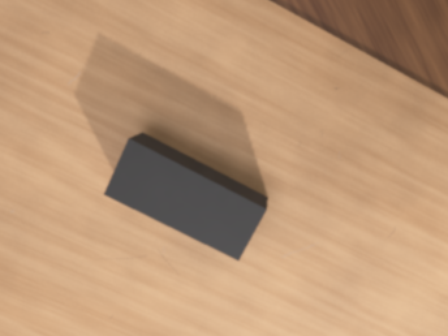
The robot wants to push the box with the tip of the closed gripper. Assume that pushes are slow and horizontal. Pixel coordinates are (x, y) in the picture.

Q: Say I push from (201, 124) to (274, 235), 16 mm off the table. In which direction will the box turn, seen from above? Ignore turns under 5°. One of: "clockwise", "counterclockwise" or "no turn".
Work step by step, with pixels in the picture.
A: In the picture, it goes mostly down.
The center of mass is at (190, 196).
The push's line passes right of the center of mass.
Pushing down, right of the center of mass, turns it clockwise.
Answer: clockwise
